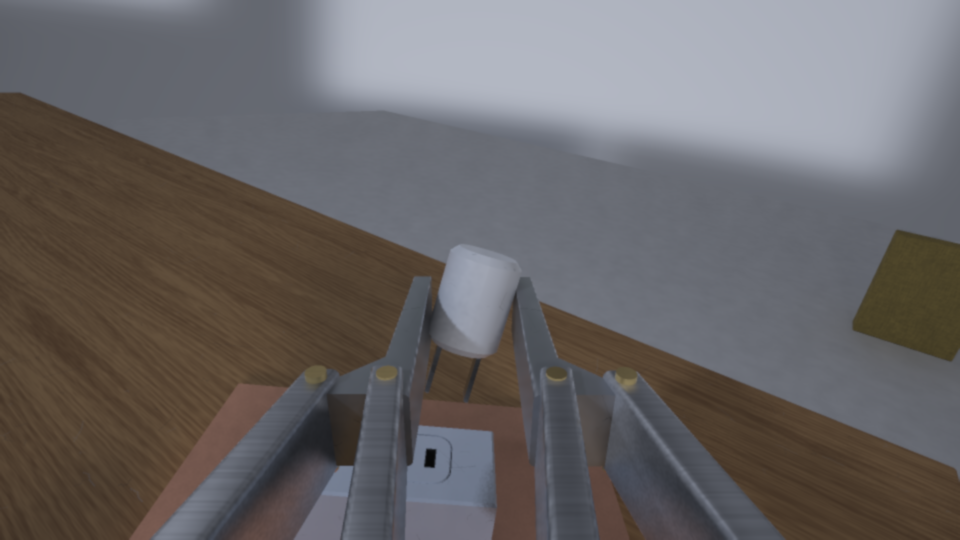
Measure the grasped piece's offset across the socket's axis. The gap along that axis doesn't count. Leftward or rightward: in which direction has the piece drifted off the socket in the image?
Rightward
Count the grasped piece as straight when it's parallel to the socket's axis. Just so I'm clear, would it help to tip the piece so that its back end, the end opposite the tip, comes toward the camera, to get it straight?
Yes
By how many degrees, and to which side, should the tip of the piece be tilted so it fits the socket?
10.6° to the right
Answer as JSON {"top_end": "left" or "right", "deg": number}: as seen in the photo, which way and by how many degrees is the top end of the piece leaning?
{"top_end": "right", "deg": 10.6}
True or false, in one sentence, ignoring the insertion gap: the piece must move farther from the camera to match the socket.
False, it must not move farther from the camera.
